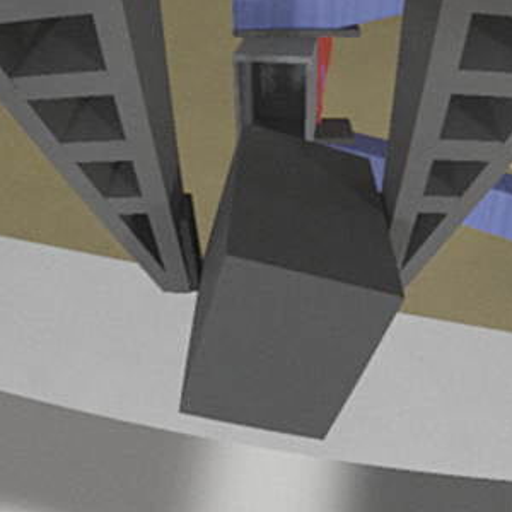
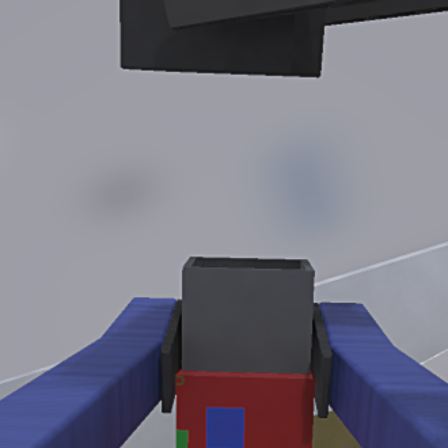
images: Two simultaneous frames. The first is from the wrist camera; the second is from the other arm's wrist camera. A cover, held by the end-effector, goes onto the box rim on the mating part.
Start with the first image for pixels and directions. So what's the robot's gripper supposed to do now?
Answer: Tilt the cover's tail end 7 degrees left and 3 degrees farther from the camera, pivoting on its leading end. Twist it 17 degrees counterclockwise, as seen from its tail end. Shift the cover 6 mm left and 3 mm closer to the camera. Then push it straight on.
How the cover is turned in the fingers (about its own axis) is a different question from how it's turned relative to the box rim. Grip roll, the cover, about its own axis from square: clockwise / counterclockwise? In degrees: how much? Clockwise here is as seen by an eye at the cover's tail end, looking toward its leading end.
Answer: 17 degrees clockwise
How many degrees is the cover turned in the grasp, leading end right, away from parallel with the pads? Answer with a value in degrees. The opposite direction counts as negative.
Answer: 0
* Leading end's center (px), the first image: (281, 210)
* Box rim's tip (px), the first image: (272, 107)
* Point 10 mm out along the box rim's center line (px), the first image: (265, 128)
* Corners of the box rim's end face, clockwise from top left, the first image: (232, 54), (311, 57), (309, 156), (237, 153)
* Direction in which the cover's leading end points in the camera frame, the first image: [-0.01, -0.59, 0.81]
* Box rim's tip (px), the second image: (248, 263)
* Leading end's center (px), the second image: (225, 73)
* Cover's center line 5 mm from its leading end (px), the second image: (226, 39)
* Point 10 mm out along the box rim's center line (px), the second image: (250, 204)
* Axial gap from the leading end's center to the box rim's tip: 30 mm
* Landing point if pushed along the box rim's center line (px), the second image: (221, 266)
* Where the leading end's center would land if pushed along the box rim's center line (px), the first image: (300, 128)
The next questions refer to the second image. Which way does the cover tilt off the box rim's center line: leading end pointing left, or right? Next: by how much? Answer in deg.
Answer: 1 degree left
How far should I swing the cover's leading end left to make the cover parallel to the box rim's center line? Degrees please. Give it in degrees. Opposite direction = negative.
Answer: -1
